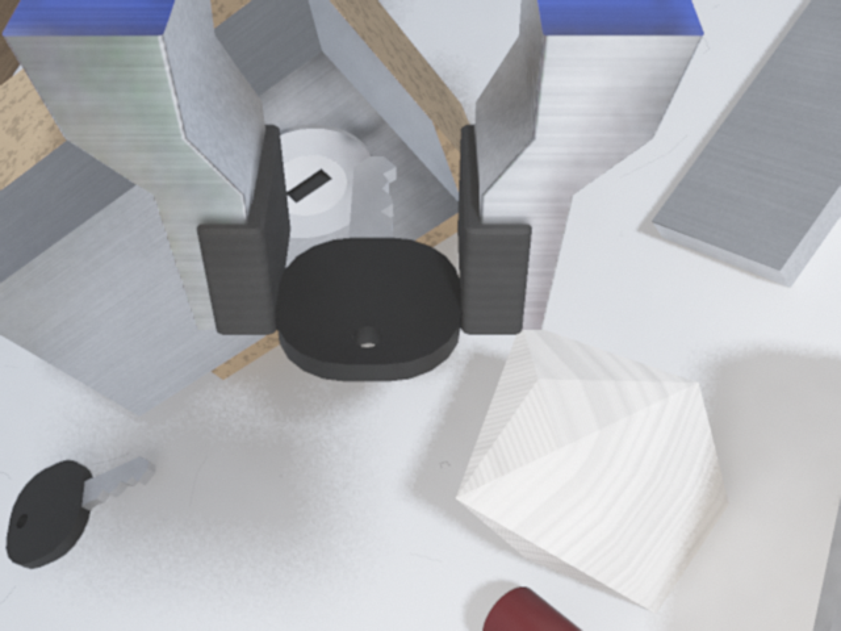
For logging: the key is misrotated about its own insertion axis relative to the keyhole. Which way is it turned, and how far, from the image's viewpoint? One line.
clockwise 33 degrees
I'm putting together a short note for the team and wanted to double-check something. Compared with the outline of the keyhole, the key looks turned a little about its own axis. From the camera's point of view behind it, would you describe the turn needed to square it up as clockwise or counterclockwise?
Counterclockwise
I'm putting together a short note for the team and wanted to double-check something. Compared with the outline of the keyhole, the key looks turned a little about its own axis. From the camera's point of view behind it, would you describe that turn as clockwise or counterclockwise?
Clockwise
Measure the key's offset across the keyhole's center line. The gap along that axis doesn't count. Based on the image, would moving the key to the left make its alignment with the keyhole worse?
No
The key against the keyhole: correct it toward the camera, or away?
away
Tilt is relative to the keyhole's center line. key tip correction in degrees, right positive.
-12
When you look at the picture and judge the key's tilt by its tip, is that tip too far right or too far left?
The tip is too far right.
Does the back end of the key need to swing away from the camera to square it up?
Yes
